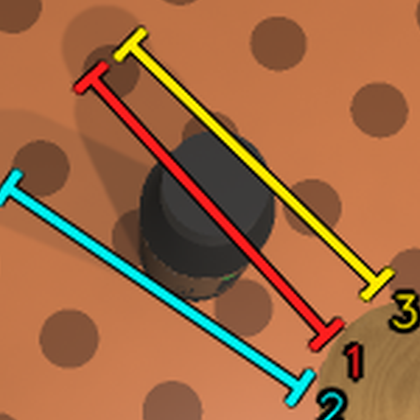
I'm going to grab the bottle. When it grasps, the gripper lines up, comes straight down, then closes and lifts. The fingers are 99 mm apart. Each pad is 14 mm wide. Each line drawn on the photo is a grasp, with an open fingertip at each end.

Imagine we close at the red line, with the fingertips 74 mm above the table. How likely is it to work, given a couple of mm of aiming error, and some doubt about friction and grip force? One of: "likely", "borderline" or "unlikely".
likely
